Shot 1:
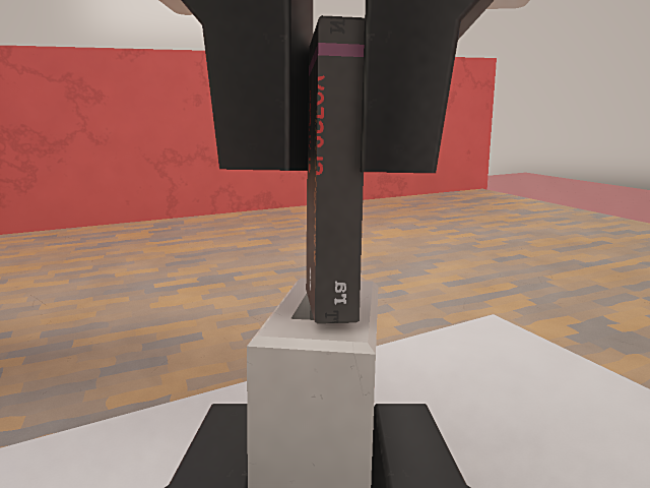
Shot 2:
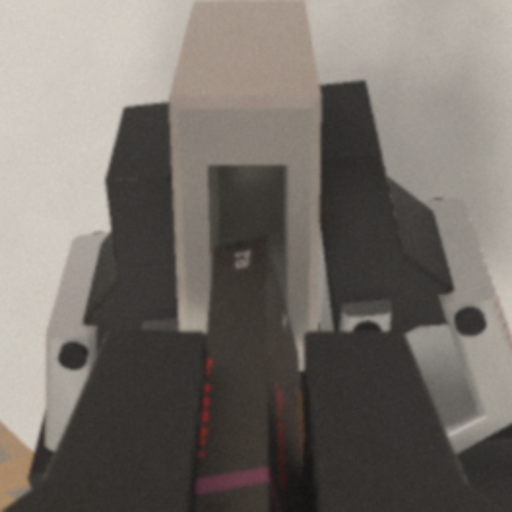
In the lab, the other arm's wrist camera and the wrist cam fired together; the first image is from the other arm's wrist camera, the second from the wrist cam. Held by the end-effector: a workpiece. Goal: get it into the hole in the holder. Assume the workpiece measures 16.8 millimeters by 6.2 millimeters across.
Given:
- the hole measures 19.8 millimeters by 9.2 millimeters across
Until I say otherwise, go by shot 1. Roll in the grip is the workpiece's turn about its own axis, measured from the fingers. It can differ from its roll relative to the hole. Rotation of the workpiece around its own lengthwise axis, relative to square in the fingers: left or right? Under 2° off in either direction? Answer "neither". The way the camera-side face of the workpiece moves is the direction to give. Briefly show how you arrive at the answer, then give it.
Across its tip, its midline runs from [309, 306] to [349, 305]
Square in the fingers, that would run from [309, 305] to [349, 307]
So it's rolled about 13° right
Answer: Right
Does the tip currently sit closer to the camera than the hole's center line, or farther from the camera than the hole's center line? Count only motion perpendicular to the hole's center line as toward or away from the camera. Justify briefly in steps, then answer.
Shot 1: tip at [329, 306], hole at [328, 302]
Shot 2: tip at [257, 299], hole at [248, 241]
Let g be the gap along the axis, d the offset away from shot 1's camera, and s the offset to the right in shot 1
s ≈ 0.2 mm
In shot 1 it looks -0.6 mm out along the axis: 0.96 g + 0.28 d = -0.6
In shot 2 it looks 6.7 mm out along the axis: 0.51 g - 0.85 d - 0.12 s = 6.7
Solving: g = 1.4 mm, d = -7.1 mm
Answer: Closer
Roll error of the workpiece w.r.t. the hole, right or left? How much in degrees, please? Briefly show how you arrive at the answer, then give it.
Across its tip, its midline runs from [309, 306] to [349, 305]
Matched to the hole, that would run from [309, 305] to [349, 307]
So it's rolled about 13° right
Answer: Right, 13°
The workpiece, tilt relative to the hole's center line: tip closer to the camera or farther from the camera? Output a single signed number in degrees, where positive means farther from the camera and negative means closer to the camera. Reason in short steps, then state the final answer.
Tip at [329, 306]
30 mm back along its center line: [333, 104]
If it were straight, that would be at [333, 105]
The difference has a component of 0.3 px closer to the camera
At about 0.92 px/mm, that's 0.3 / 0.92 = 0.3 mm
Its back end leans asin(0.3 / 30) = 1° that way, so its tip points farther from the camera
Answer: 1
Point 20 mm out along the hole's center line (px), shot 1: [330, 183]
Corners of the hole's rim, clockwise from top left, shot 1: [310, 286], [358, 289], [352, 322], [290, 318]
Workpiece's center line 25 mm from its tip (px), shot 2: [256, 460]
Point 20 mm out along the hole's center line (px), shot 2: [246, 350]
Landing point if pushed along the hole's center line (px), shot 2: [257, 292]
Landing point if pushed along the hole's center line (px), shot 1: [329, 315]
